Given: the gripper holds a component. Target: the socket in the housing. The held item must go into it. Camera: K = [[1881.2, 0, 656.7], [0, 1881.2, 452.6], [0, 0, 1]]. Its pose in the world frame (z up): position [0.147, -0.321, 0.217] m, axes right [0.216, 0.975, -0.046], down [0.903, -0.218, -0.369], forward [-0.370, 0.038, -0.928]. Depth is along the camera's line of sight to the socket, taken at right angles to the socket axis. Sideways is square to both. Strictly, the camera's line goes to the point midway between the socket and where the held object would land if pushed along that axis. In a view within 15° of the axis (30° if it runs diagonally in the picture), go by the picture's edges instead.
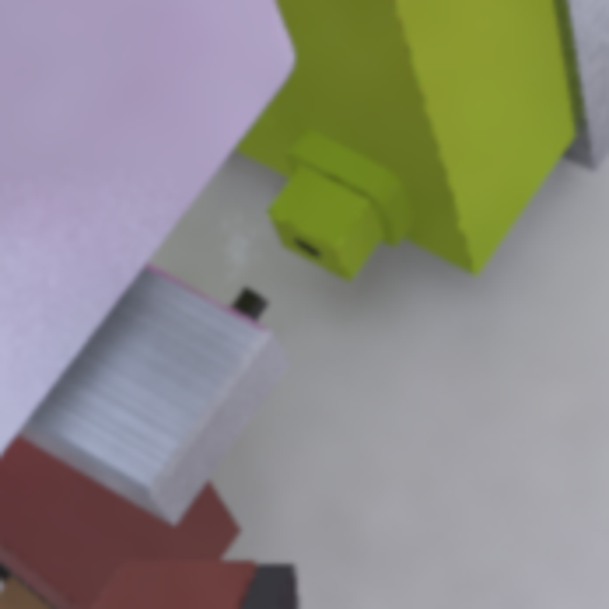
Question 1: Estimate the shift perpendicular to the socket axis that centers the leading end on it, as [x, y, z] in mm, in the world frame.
[1.9, 2.0, 2.1]

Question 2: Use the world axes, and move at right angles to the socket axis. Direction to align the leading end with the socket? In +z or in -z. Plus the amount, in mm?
+z, 2 mm

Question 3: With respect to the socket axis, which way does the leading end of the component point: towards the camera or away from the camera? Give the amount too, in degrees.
Hard to tell from this view: probably between 15° towards and 14° away. I'd look again from closer, or from another side.

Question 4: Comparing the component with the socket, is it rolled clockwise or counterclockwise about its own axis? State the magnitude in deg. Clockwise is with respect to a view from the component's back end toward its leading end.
Unclear from this view: probably between 42° clockwise and 11° counterclockwise. I'd look again from closer, or from another side.

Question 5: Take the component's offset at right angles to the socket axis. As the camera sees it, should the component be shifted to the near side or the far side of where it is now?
the near side

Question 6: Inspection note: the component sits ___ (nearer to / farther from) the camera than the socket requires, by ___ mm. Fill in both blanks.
Farther from, 3 mm

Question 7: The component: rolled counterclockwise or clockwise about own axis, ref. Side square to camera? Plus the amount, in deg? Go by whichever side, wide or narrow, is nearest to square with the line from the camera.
Unclear from this view: probably between 15° clockwise and 39° counterclockwise. A closer look or another angle would help.

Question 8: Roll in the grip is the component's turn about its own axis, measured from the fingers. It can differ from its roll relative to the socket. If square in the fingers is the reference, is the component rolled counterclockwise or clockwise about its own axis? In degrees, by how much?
Unclear from this view: probably between 56° clockwise and 2° clockwise. A closer look or another angle would help.

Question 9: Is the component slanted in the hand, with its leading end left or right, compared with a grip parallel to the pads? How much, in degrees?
Hard to tell from this view: somewhere between 5° left and 35° right. I'd look again from closer, or from another side.

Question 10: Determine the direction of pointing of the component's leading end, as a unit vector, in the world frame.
[-0.73, 0.69, 0.00]

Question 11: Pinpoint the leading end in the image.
(256, 295)

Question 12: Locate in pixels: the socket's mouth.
(307, 248)

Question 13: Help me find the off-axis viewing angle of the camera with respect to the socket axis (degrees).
74°

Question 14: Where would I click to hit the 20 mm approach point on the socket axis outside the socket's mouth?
(210, 382)

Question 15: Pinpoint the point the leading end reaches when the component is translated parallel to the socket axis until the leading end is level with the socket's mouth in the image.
(292, 246)
